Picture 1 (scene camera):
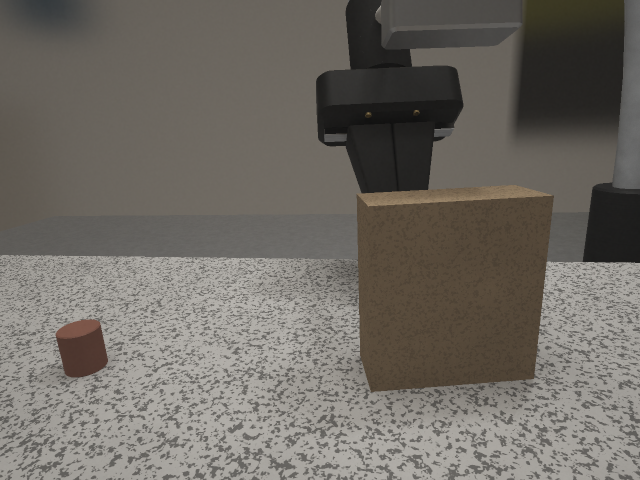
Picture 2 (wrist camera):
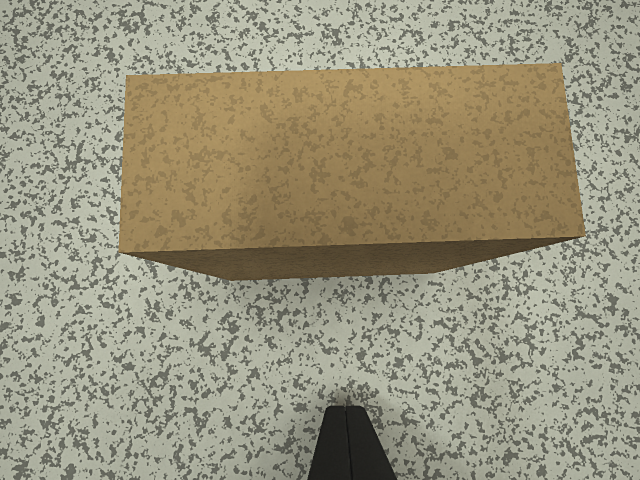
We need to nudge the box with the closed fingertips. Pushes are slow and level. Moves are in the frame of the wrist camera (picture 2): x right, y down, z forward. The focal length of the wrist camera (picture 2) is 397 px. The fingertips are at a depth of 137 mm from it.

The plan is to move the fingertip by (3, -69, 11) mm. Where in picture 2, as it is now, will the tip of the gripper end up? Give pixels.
(350, 214)

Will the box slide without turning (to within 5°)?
No

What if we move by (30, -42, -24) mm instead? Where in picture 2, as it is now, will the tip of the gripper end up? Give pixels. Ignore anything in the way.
(455, 300)
